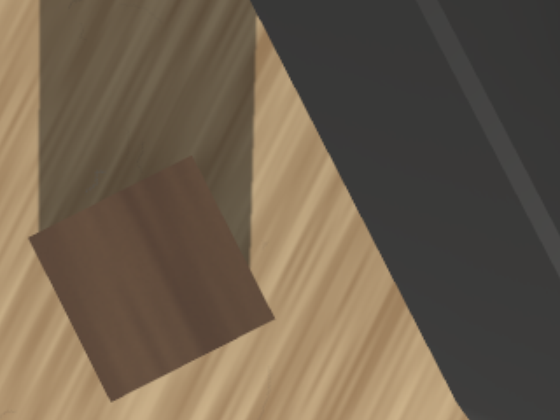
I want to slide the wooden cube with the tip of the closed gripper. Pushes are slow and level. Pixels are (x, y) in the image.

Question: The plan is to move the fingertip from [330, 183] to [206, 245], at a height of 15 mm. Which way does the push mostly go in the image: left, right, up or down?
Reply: left

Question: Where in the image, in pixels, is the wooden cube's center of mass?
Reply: [147, 277]

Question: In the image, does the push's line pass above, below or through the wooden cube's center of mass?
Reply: Through it

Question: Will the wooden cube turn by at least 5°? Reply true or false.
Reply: false
